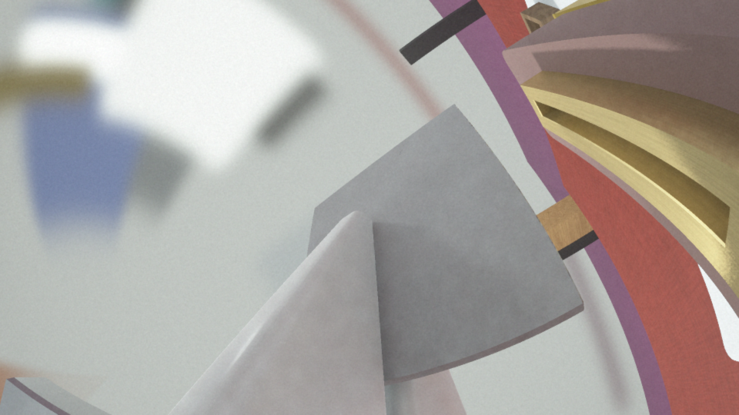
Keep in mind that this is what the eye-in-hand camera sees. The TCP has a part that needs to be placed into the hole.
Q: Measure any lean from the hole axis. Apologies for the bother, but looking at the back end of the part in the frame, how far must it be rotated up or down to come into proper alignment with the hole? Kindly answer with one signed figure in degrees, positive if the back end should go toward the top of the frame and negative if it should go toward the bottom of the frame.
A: +2°

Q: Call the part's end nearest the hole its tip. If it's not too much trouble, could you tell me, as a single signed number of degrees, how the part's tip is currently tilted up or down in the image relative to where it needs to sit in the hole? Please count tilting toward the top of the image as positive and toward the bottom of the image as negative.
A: +2°

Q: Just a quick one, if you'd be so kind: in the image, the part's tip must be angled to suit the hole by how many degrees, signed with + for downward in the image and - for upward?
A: +2°

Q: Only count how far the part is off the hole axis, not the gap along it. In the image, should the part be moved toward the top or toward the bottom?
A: Bottom

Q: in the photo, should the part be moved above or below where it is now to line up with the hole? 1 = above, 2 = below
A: 2

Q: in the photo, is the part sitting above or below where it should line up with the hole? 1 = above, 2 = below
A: 1

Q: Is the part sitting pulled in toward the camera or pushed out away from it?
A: Pushed out away from the camera, 3 mm.

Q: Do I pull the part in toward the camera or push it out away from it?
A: Pull it in toward the camera, 3 mm.
